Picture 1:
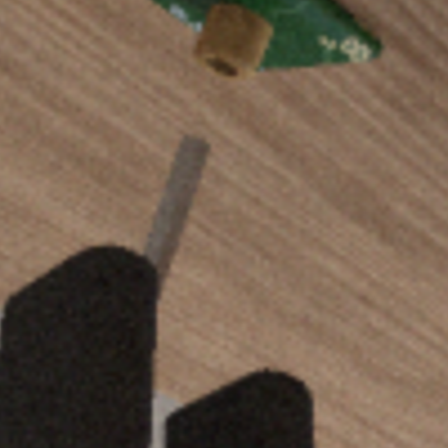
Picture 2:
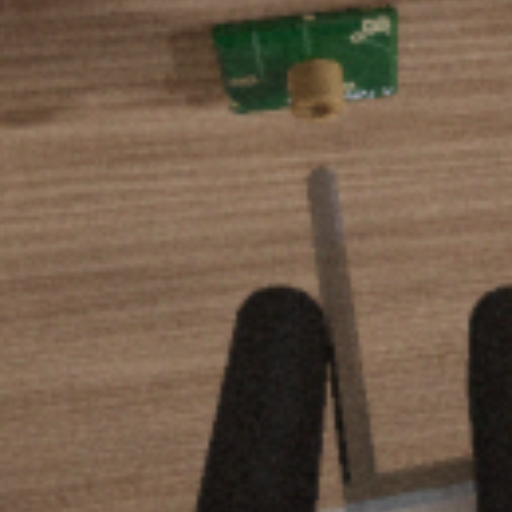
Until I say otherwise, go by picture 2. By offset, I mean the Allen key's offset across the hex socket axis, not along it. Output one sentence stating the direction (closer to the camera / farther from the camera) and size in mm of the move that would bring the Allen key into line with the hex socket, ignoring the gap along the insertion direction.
Move it 1.5 mm farther from the camera.

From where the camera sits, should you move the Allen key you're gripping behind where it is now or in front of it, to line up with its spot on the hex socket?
Behind

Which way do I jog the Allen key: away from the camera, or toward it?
away

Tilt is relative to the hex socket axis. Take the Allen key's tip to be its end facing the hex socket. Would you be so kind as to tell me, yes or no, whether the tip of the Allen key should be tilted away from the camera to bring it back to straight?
No

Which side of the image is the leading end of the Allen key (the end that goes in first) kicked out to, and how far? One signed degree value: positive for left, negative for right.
2°
